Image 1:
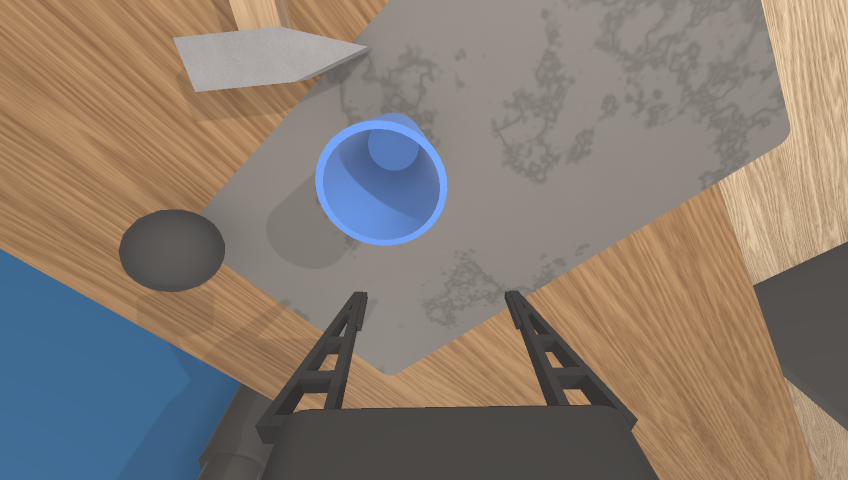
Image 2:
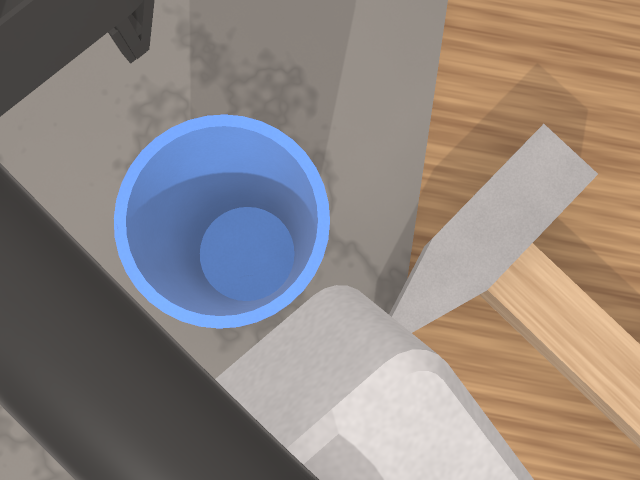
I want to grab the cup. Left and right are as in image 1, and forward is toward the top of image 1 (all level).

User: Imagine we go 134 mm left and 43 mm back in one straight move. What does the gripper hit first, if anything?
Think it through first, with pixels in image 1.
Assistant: Path of the gripper's tip: (436, 294) to (194, 357)
Height above the table: 113 mm to 113 mm
Nothing is in the way.
Answer: Nothing
